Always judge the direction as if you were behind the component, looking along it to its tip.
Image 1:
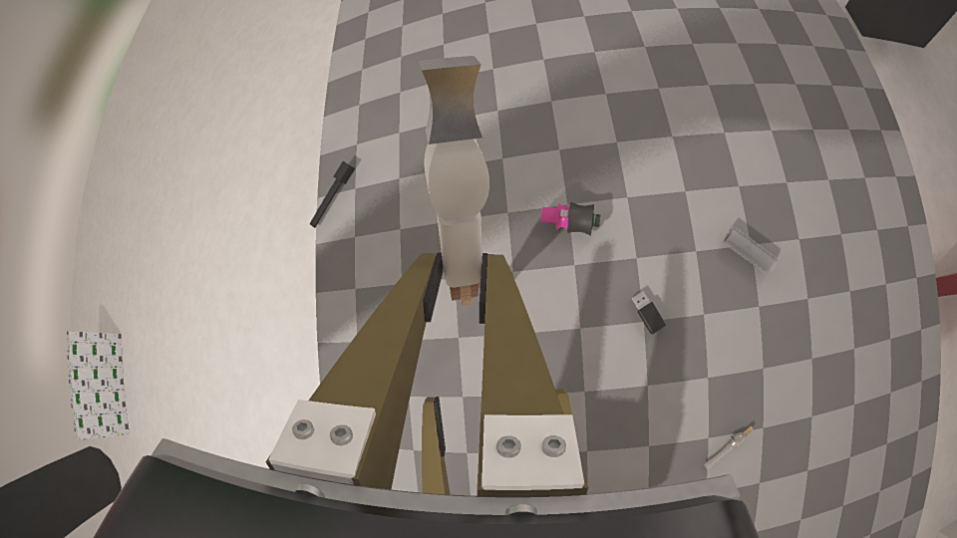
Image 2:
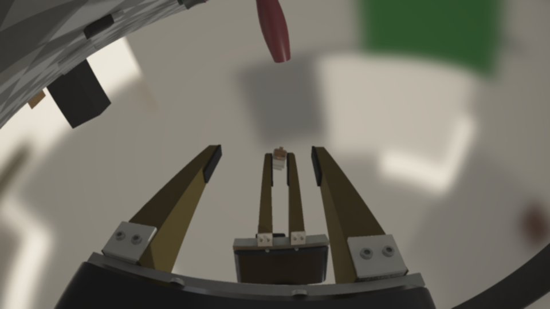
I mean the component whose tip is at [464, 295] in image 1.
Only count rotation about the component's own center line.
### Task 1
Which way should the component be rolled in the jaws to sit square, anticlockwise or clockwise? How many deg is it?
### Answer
13.7 degrees clockwise
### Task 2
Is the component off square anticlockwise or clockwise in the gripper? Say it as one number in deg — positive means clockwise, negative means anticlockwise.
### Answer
-13.7
